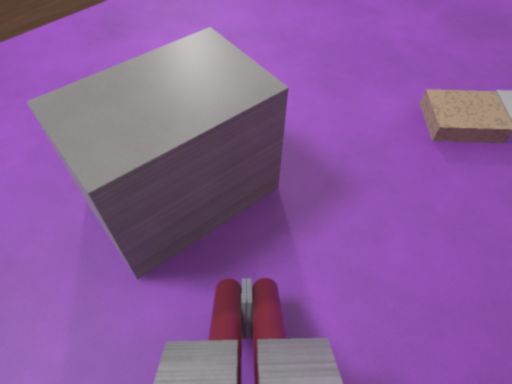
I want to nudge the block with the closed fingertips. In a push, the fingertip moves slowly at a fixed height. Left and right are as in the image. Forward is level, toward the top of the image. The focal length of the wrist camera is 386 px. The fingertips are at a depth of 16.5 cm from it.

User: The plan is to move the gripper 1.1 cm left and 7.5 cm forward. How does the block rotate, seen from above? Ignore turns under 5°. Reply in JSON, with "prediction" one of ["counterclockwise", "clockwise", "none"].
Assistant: {"prediction": "counterclockwise"}

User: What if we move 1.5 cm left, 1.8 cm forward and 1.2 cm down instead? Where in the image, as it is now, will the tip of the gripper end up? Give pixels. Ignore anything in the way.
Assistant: [217, 268]
